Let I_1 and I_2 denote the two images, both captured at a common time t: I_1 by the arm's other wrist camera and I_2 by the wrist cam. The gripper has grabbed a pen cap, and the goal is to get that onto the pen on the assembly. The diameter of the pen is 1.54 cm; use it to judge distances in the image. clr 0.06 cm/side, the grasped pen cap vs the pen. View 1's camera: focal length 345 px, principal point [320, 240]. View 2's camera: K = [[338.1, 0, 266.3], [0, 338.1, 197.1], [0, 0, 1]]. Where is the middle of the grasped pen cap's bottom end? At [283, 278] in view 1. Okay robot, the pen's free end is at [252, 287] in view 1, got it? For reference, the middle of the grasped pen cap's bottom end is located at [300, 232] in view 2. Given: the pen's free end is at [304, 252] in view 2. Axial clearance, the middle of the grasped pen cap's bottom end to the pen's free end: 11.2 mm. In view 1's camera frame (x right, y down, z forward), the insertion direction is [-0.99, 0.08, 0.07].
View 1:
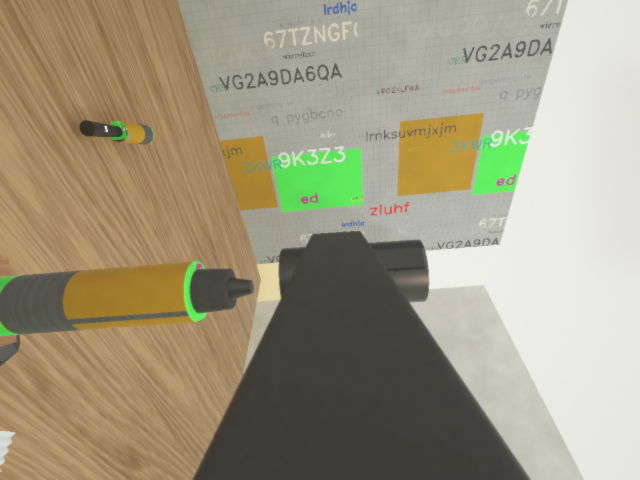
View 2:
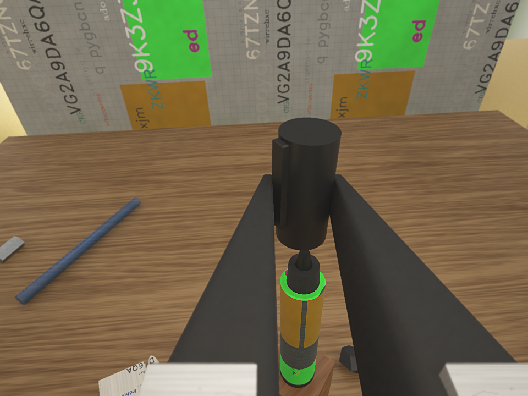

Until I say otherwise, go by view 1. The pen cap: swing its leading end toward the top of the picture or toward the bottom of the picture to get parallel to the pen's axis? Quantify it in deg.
1 degree down
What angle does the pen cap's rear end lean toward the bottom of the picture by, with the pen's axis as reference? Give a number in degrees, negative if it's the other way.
+1
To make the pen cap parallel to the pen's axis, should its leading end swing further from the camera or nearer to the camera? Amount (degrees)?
1 degree further
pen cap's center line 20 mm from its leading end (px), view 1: [343, 275]
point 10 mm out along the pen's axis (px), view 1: [281, 284]
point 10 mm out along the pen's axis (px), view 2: [305, 236]
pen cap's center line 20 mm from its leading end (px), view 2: [304, 193]
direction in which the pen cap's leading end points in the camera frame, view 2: [0.00, 0.79, 0.61]
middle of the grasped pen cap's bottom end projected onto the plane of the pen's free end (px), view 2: [299, 251]
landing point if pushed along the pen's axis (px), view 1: [251, 281]
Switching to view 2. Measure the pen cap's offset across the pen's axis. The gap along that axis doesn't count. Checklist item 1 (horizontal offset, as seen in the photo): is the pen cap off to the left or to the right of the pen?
Left
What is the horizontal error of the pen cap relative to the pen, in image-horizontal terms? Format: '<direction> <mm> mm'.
left 2.1 mm
